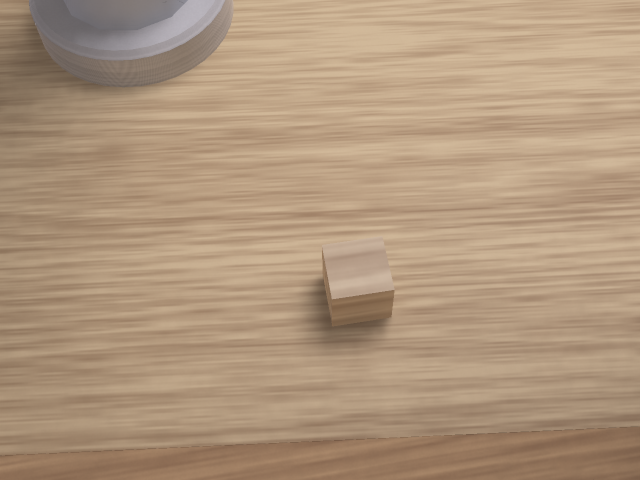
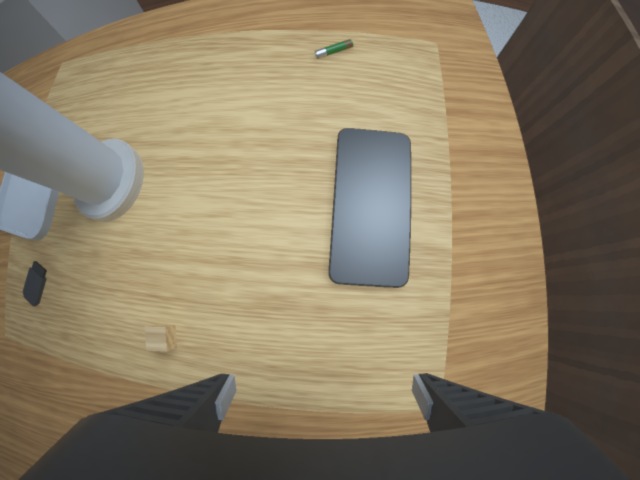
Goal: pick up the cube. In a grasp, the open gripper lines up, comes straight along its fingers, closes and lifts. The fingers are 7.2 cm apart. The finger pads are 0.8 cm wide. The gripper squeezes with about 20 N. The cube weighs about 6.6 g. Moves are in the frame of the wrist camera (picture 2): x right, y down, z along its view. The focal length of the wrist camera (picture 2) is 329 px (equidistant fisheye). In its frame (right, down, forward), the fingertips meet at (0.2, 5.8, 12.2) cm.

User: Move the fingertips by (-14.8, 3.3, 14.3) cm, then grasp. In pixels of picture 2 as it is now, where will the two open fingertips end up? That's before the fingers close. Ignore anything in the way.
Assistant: (128, 336) and (194, 343)

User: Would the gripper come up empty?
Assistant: No.
